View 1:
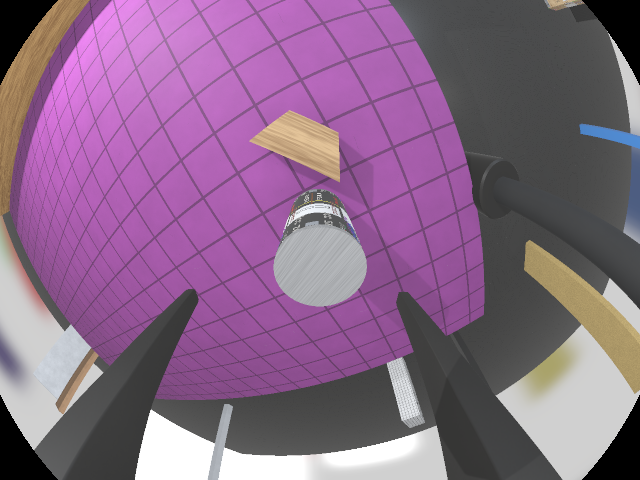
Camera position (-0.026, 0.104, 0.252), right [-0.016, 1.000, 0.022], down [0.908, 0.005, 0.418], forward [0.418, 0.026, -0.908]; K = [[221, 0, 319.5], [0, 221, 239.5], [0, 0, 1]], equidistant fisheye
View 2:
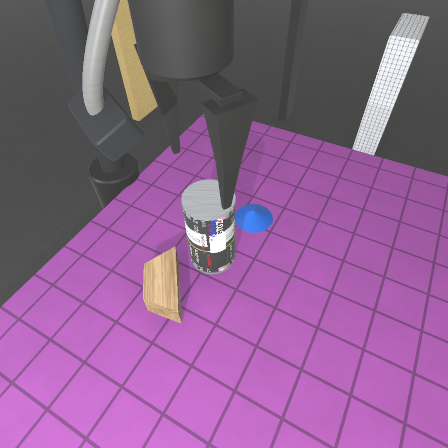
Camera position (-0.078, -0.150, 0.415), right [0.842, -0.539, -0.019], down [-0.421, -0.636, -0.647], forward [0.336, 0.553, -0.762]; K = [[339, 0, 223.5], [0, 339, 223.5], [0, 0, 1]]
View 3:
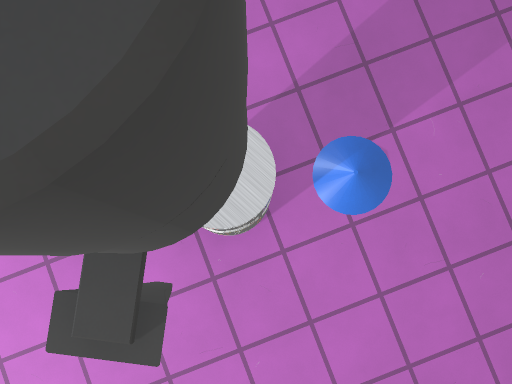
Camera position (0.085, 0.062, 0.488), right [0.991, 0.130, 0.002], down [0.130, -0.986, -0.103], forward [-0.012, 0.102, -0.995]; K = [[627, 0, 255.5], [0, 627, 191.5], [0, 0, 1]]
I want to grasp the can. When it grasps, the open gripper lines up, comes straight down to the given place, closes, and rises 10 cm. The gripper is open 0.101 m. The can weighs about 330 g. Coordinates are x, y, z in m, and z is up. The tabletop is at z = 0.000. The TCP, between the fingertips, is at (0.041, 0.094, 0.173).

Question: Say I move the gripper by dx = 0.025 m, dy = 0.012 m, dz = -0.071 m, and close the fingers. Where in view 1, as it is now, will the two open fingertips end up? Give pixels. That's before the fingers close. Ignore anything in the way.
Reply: (255, 265) and (378, 265)

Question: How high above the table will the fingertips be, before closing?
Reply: 0.101 m

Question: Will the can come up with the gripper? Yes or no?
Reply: Yes
